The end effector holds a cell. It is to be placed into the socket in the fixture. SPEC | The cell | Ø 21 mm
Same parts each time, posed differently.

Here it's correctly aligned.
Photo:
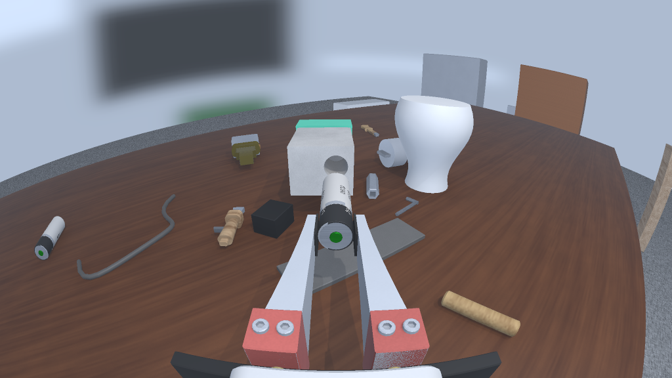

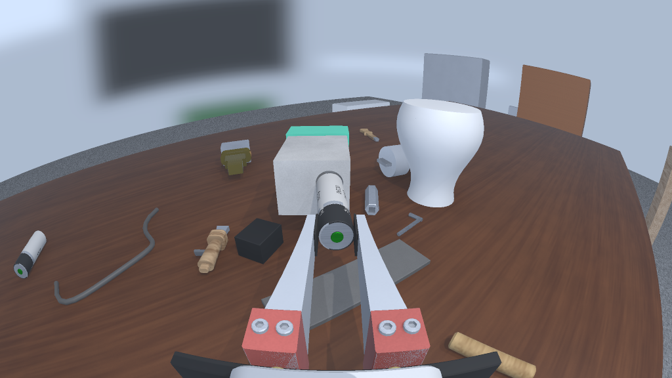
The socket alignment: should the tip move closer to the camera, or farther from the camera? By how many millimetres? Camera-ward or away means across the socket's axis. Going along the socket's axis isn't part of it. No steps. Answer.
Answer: 0.2 mm closer
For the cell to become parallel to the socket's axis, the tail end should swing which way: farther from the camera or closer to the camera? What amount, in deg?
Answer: 0.5 degrees farther
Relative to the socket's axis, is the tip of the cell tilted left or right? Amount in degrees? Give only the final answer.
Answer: 4.8 degrees left
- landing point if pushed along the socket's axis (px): (329, 183)
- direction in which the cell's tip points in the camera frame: [-0.08, -0.43, 0.90]

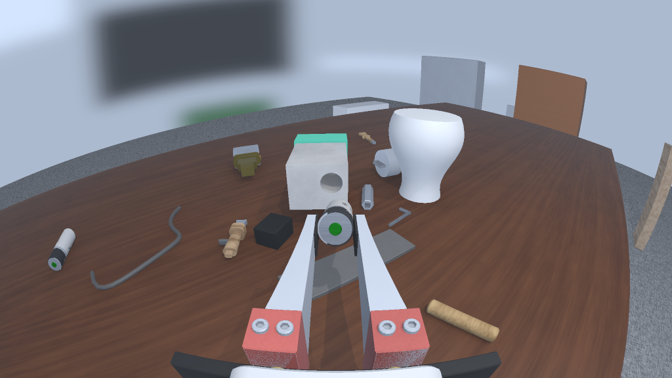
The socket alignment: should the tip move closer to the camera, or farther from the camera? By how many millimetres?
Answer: 0.4 mm closer
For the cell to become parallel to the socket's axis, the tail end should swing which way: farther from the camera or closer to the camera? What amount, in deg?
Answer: 22.6 degrees farther
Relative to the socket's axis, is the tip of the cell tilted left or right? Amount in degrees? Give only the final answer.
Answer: 2.6 degrees right
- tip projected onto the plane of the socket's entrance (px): (338, 183)
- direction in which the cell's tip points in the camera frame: [0.04, -0.06, 1.00]

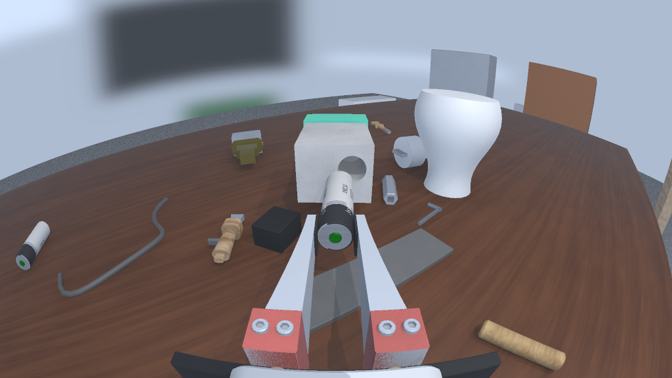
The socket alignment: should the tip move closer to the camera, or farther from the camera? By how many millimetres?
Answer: 10.5 mm closer
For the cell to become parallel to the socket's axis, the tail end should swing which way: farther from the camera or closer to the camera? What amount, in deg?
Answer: 1.3 degrees closer
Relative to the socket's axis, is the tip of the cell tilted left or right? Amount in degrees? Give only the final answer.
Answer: 1.9 degrees right
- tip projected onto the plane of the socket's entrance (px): (339, 182)
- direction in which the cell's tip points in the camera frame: [0.05, -0.47, 0.88]

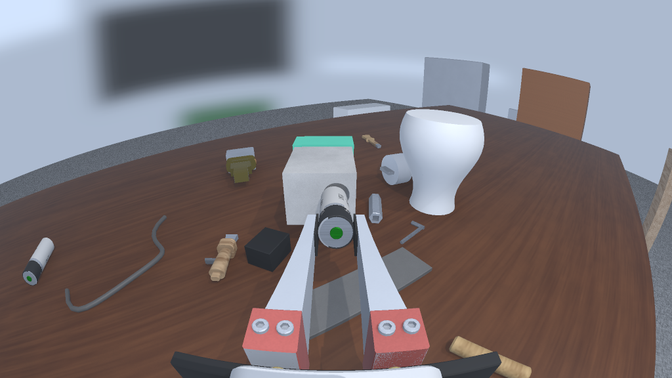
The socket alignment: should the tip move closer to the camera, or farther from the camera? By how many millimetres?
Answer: 0.7 mm farther
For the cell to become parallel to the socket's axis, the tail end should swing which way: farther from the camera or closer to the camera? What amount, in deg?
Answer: 11.6 degrees farther
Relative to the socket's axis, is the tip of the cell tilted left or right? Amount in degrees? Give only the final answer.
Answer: 1.6 degrees left
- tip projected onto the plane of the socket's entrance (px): (333, 194)
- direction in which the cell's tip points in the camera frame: [-0.03, -0.24, 0.97]

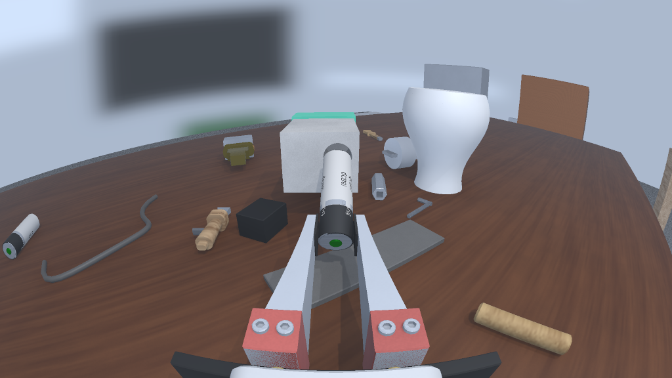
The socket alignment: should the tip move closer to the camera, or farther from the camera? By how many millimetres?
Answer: 0.1 mm closer
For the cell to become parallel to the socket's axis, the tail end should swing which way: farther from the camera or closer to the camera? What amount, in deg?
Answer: 26.4 degrees closer
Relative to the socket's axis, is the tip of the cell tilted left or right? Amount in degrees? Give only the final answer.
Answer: 1.4 degrees right
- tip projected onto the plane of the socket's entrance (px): (337, 157)
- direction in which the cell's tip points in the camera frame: [0.02, -0.75, 0.66]

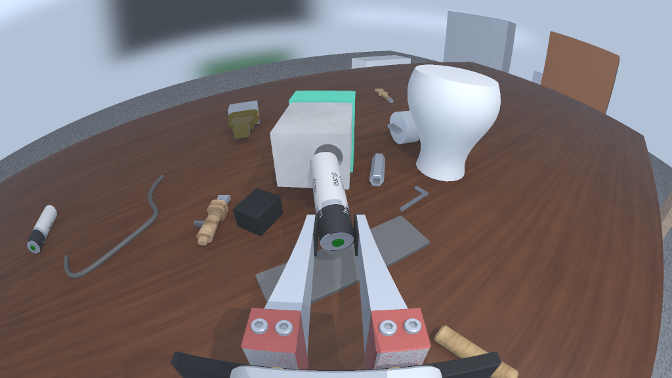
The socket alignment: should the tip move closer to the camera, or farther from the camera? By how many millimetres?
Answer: 1.5 mm closer
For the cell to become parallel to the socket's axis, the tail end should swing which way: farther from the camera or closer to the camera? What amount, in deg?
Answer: 8.9 degrees closer
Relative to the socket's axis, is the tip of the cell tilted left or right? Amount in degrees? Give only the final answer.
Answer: 14.6 degrees left
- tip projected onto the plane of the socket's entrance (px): (324, 158)
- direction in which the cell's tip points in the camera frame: [-0.15, -0.73, 0.67]

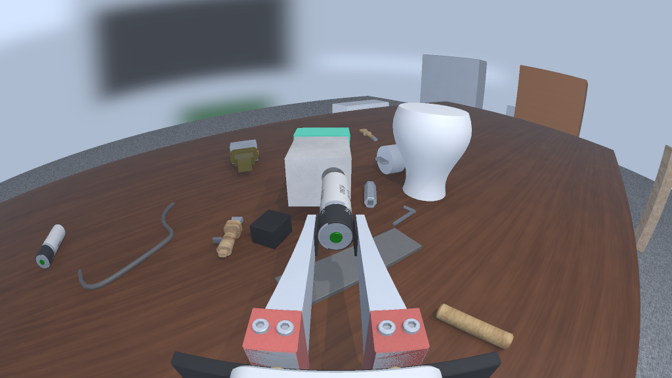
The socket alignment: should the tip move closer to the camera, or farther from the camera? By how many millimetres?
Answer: 11.1 mm farther
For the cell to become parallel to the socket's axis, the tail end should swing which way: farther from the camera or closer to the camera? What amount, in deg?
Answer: 0.7 degrees closer
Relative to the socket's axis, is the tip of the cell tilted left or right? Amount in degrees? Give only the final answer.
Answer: 0.5 degrees left
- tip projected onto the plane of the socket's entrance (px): (335, 167)
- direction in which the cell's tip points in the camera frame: [-0.01, -0.45, 0.89]
